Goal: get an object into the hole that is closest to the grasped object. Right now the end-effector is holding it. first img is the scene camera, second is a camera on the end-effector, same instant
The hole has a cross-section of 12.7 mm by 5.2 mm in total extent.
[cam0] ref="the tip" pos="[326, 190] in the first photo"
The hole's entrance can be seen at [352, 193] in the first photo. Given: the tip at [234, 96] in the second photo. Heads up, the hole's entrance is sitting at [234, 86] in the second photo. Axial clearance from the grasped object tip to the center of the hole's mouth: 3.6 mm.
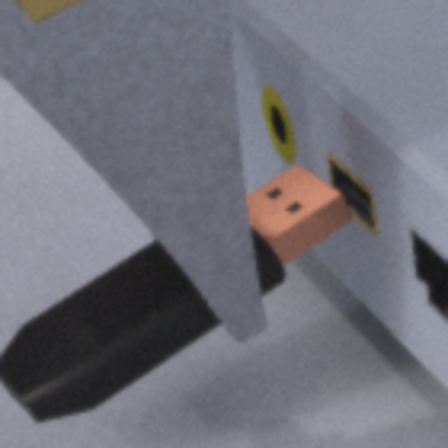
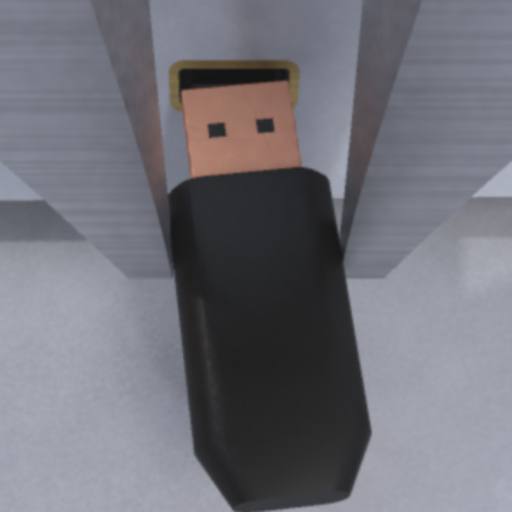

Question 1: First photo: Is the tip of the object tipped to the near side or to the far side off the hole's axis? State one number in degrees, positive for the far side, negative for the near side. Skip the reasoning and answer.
-2.9

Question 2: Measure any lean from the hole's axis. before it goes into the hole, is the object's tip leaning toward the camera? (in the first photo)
yes

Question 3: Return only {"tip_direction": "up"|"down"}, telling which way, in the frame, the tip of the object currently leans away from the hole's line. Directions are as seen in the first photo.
{"tip_direction": "up"}

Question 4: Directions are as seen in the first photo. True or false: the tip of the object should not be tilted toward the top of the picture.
True

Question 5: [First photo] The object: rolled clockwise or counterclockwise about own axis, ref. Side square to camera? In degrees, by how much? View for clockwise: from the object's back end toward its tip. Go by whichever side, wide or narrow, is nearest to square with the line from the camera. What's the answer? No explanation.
33.9° clockwise

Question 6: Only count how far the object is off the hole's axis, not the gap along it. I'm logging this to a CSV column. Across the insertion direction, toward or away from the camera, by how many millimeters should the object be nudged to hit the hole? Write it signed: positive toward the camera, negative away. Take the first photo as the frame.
-0.8

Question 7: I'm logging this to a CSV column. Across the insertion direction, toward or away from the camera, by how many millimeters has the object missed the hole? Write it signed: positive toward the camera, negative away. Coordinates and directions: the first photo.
0.8
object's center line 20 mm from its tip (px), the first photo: [199, 273]
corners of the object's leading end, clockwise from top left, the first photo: [297, 161], [343, 193], [355, 219], [309, 188]
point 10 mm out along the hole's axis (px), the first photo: [282, 214]
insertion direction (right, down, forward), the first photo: [0.83, -0.31, 0.47]
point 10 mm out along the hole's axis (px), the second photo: [236, 146]
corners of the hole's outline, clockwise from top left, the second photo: [177, 68], [290, 67], [288, 104], [179, 105]
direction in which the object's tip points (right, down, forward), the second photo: [-0.12, -0.94, 0.32]
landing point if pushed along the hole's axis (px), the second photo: [234, 75]
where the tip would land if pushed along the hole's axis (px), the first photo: [351, 183]
